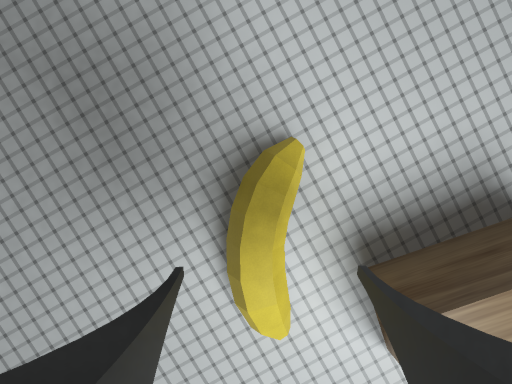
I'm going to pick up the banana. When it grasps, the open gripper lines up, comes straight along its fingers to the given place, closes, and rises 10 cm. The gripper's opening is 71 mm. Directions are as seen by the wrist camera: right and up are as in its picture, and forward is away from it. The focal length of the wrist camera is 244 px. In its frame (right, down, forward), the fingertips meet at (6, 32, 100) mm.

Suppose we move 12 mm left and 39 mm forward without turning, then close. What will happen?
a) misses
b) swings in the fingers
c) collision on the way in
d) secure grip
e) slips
d

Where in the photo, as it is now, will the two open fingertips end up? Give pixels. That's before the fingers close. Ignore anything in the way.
(182, 248) and (307, 247)

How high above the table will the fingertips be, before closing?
11 mm

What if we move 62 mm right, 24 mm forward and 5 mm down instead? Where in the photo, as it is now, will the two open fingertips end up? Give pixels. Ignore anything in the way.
(320, 265) and (459, 264)

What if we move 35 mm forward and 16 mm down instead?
(202, 279) and (331, 278)

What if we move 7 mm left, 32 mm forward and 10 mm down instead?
(187, 270) and (319, 269)
